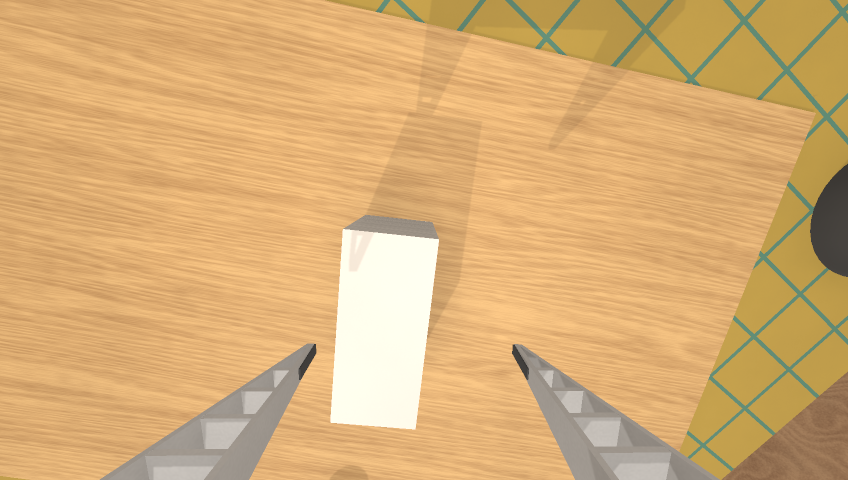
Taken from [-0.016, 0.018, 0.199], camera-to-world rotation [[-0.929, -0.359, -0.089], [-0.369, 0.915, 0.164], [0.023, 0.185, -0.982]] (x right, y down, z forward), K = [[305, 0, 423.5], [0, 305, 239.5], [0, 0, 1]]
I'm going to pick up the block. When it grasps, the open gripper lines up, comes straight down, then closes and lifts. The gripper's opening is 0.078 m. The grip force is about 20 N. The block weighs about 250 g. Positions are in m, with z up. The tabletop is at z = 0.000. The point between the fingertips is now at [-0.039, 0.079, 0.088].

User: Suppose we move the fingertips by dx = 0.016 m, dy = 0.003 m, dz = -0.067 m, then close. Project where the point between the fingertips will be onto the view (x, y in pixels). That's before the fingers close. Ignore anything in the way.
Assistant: [389, 284]

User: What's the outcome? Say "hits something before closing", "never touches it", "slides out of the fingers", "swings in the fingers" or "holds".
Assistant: holds
